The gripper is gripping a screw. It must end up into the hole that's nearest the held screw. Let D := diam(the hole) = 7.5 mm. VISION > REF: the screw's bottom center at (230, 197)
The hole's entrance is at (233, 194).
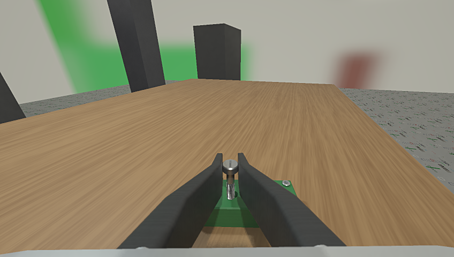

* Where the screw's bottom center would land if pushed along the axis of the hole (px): (230, 197)
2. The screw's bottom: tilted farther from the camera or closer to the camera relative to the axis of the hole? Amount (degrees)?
0 degrees
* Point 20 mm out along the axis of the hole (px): (233, 173)
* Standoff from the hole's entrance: 0 mm
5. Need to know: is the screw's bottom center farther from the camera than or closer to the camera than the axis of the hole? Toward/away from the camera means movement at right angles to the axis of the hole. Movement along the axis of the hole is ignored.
Closer
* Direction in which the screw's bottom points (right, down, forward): [0.01, 0.90, 0.43]
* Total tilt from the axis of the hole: 0 degrees
